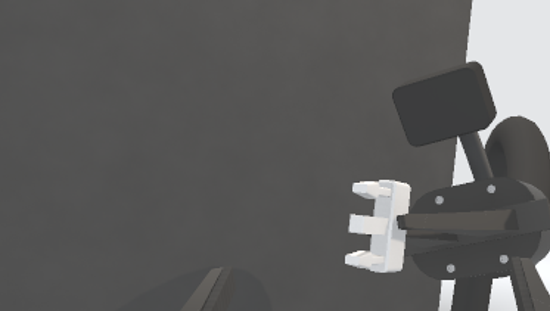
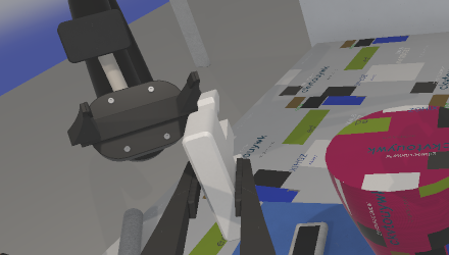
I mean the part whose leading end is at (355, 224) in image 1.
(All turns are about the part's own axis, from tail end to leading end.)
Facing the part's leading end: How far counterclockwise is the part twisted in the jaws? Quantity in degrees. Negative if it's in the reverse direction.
-16

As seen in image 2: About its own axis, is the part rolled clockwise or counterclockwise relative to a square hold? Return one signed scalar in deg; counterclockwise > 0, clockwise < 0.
16

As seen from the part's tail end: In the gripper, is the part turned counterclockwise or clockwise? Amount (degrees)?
Counterclockwise, 16 degrees

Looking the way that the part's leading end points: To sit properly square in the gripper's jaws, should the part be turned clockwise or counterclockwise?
Clockwise
